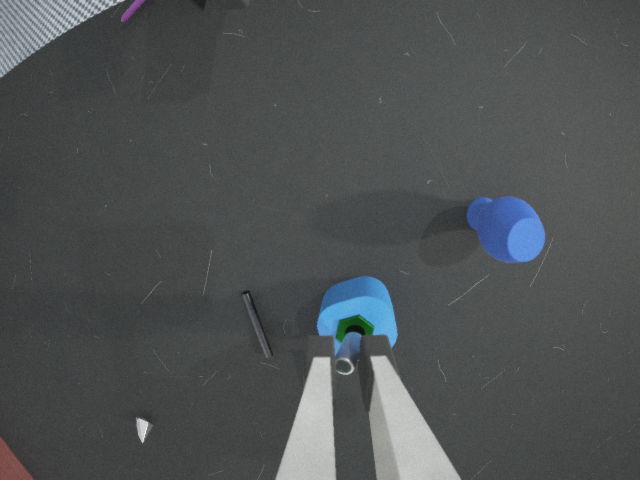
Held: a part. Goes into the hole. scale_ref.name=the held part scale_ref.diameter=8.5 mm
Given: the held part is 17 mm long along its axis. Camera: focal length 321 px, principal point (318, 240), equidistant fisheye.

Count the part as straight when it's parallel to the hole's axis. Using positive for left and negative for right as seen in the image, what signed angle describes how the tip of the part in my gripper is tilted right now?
-13°

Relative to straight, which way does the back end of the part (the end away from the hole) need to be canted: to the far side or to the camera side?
Camera side

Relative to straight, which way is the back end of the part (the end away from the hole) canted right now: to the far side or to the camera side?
Far side

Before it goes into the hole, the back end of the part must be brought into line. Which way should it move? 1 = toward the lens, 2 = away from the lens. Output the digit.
1
